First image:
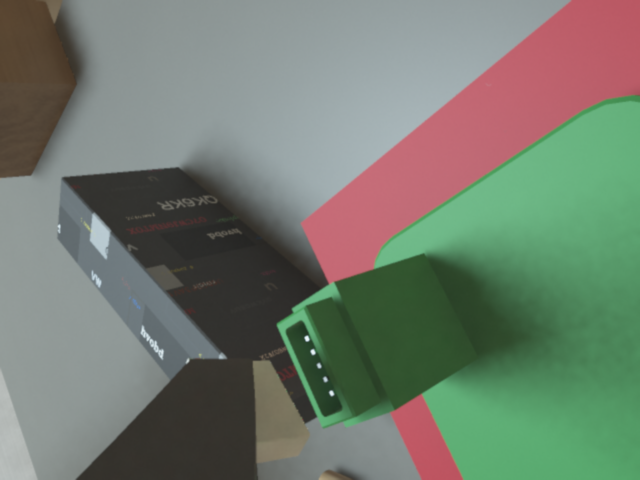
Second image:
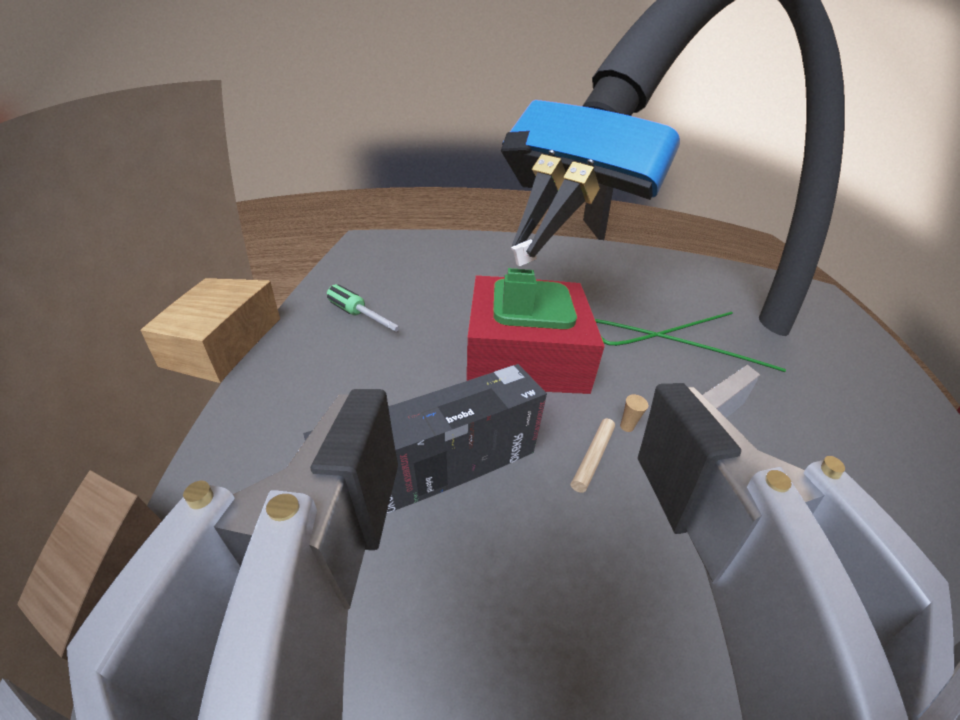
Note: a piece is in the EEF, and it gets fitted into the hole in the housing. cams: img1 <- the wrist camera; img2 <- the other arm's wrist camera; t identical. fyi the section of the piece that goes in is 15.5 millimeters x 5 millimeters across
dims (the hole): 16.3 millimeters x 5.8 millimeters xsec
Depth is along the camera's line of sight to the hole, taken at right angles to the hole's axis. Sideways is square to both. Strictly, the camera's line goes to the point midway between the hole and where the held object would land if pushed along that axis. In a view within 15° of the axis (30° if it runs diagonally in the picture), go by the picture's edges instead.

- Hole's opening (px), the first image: [312, 368]
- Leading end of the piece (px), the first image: [283, 405]
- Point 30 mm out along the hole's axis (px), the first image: [152, 442]
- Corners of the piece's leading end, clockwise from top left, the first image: [270, 358], [312, 434], [299, 457], [259, 380]
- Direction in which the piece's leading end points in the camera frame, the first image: [0.79, 0.08, 0.60]
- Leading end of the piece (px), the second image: [526, 261]
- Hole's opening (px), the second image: [521, 271]
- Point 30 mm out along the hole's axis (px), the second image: [524, 233]
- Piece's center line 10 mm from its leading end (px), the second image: [524, 249]
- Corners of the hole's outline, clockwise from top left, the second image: [510, 268], [531, 270], [532, 273], [510, 272]
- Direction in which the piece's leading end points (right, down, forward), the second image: [0.25, 0.77, 0.59]
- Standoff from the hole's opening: 8 mm
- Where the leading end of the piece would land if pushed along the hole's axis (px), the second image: [525, 271]
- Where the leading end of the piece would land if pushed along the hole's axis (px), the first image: [319, 387]

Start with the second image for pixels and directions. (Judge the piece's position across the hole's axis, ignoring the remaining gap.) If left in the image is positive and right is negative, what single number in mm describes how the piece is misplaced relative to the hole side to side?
-3 mm

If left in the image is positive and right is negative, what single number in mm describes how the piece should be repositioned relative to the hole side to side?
+3 mm

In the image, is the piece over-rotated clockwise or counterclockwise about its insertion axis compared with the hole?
counterclockwise

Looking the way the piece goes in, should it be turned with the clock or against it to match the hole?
With it

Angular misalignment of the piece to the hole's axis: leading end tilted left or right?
Right

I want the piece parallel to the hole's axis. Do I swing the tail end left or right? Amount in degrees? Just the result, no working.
16° right

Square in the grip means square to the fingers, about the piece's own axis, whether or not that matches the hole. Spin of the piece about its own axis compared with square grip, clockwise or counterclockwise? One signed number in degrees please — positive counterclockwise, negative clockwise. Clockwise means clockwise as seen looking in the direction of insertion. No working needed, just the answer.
-22
